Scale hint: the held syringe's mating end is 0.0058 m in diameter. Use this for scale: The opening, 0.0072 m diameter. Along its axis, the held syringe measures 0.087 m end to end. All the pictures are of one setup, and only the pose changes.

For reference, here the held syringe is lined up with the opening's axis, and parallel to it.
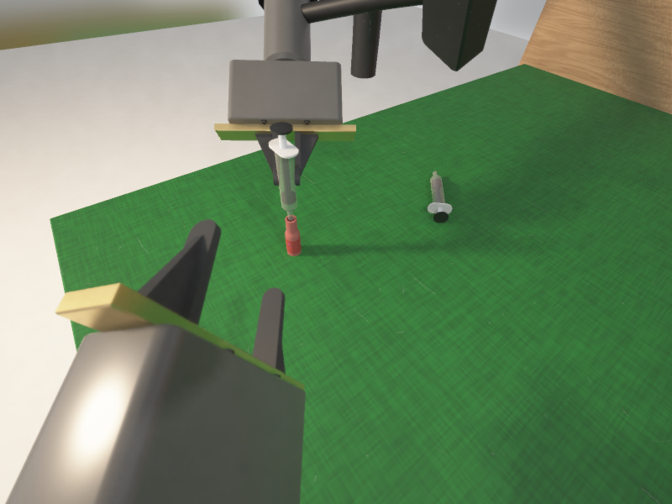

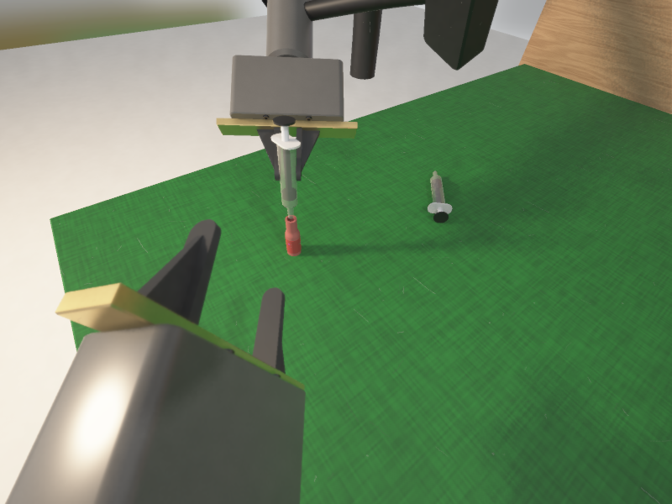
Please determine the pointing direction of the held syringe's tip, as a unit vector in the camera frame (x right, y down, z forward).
[-0.04, 0.72, 0.69]

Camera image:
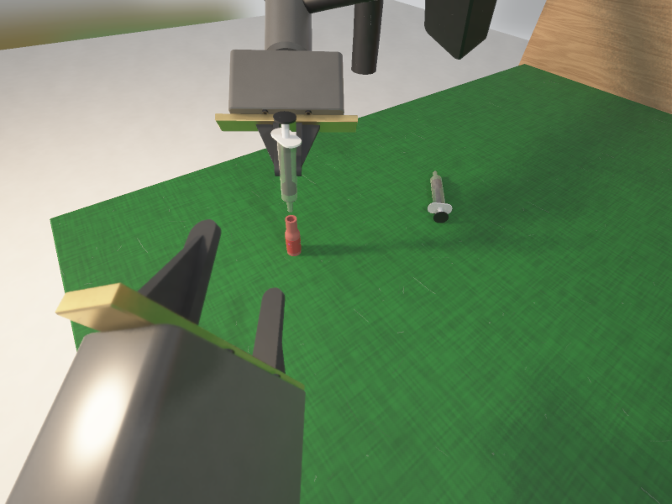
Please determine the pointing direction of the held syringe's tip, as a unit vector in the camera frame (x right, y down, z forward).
[-0.07, 0.64, 0.76]

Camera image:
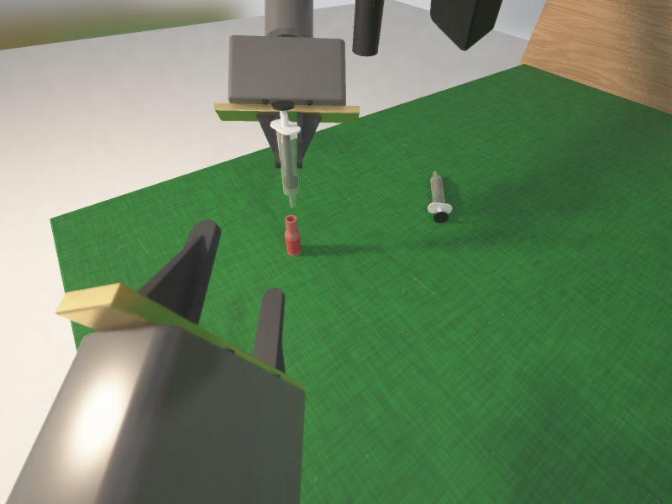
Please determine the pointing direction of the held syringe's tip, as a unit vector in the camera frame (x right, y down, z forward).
[-0.02, 0.72, 0.70]

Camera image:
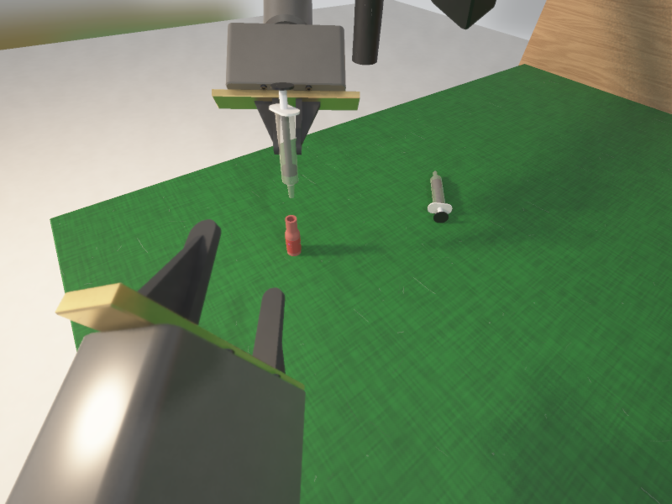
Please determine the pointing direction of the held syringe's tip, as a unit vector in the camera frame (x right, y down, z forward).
[-0.02, 0.76, 0.65]

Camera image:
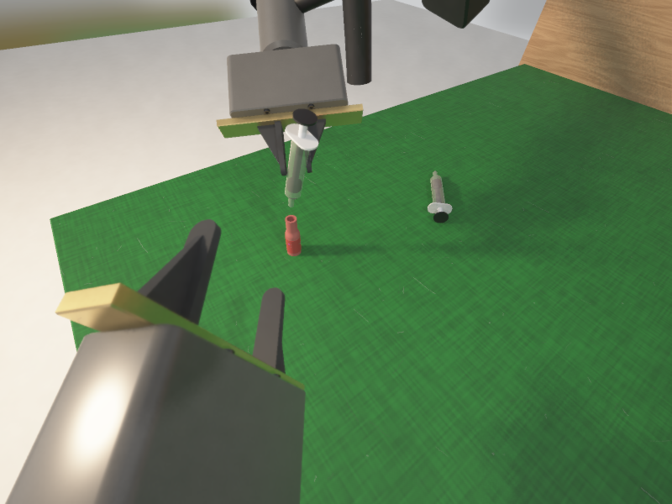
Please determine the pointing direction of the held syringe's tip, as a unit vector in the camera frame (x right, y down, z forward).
[-0.22, 0.54, 0.81]

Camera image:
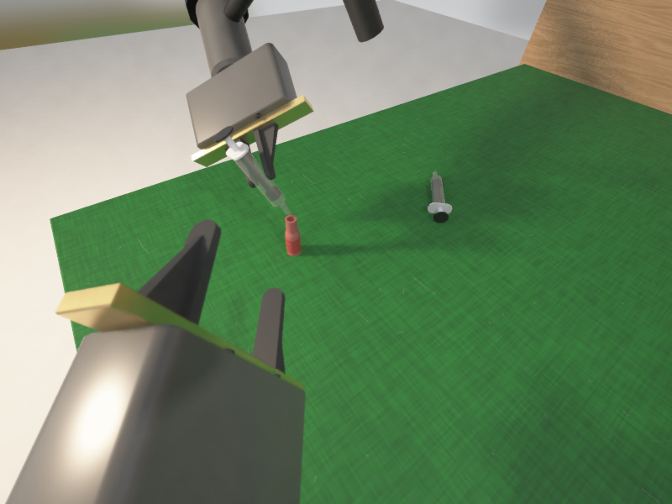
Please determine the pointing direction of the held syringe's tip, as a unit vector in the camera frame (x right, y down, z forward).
[0.44, 0.57, 0.70]

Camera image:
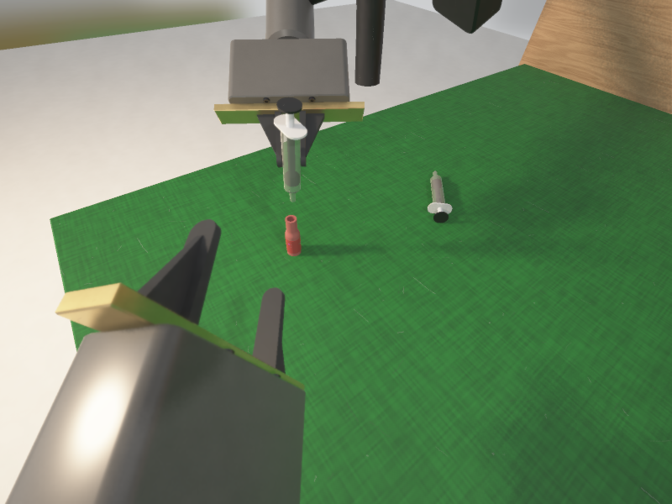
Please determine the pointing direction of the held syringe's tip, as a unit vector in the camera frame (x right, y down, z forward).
[-0.09, 0.55, 0.83]
